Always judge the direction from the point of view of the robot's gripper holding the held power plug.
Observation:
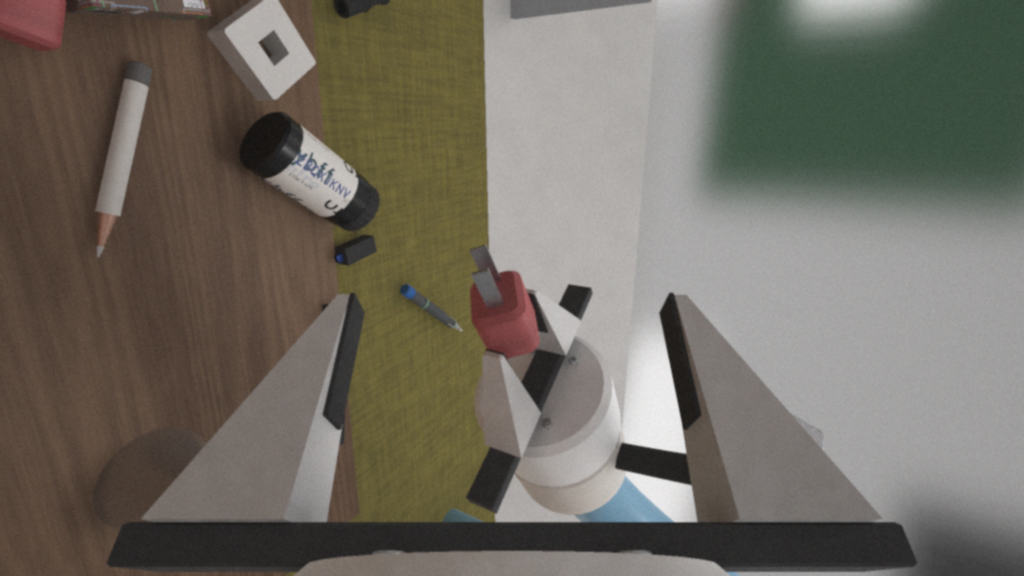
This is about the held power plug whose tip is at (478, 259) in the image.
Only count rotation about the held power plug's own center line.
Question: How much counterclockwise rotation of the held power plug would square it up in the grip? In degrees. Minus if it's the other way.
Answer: 32
